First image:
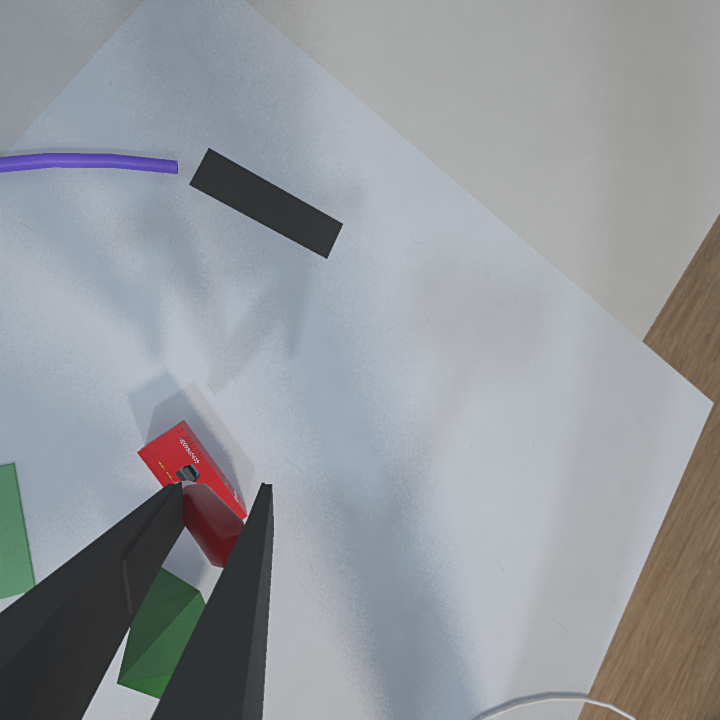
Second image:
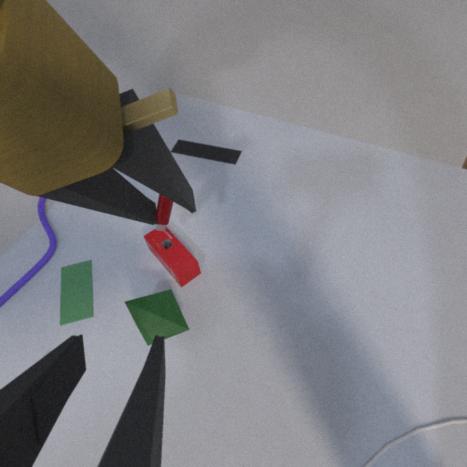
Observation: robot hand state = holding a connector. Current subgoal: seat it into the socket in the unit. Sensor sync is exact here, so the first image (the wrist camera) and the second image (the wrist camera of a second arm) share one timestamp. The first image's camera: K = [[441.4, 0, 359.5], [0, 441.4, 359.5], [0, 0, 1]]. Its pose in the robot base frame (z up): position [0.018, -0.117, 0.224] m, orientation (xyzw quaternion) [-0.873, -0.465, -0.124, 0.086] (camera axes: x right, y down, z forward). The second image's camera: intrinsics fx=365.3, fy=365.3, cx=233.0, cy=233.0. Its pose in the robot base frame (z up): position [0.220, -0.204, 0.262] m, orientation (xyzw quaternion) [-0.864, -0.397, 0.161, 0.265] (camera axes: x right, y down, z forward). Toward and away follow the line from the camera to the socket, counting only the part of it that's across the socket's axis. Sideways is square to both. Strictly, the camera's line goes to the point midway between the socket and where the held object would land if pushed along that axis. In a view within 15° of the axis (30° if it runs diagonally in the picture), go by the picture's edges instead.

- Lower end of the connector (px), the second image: (160,226)
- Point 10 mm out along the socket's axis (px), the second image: (164,236)
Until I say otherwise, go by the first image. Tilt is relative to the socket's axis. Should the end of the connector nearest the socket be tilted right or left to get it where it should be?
right
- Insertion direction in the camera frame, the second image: [0.07, 0.59, 0.81]
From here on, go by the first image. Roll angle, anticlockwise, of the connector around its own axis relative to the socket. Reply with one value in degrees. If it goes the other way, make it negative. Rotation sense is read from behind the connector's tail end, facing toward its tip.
-36
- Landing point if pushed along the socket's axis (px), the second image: (167,244)
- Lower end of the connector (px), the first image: (185,490)
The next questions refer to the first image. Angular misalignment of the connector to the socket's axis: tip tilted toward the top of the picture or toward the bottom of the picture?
Up
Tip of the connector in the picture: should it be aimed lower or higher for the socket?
lower
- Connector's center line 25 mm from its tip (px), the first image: (204,514)
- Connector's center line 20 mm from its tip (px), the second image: (163,211)
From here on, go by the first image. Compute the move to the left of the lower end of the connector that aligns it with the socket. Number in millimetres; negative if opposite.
+0.5
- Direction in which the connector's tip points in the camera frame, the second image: [-0.26, 0.50, 0.82]
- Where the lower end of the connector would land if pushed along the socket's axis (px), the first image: (189,476)
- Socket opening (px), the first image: (188,475)
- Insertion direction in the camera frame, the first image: [-0.30, 0.04, 0.95]
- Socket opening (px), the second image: (167,243)
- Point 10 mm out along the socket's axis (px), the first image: (186,480)
